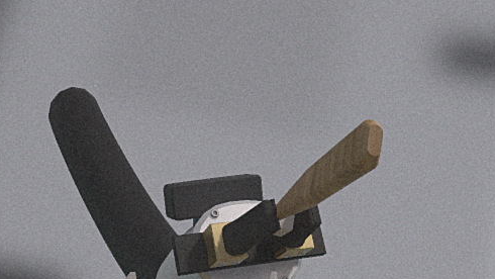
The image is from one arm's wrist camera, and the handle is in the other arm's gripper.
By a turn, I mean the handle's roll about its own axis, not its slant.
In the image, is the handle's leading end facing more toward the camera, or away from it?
toward
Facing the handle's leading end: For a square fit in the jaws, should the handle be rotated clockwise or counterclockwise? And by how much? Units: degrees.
counterclockwise, 19°
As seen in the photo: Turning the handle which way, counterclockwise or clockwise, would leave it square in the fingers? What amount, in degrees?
counterclockwise, 19°
